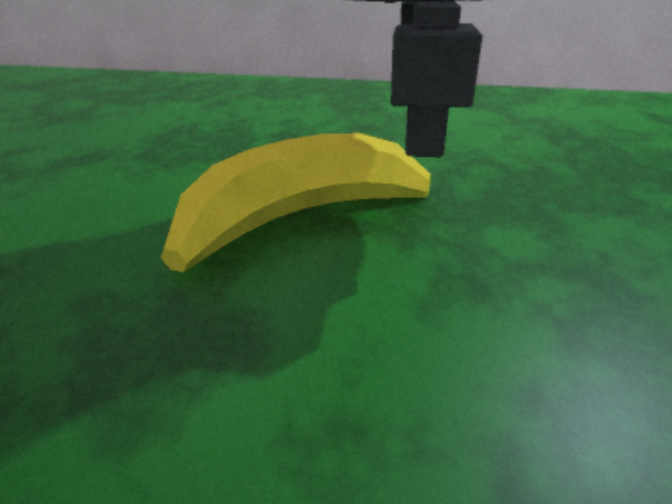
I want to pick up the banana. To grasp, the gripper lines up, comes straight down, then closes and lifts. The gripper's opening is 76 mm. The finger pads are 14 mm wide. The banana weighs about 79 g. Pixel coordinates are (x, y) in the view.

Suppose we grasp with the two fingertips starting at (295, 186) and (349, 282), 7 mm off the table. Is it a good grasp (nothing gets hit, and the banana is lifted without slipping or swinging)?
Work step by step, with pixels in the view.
Way in: a finger hits the banana at (288, 142).
Answer: No
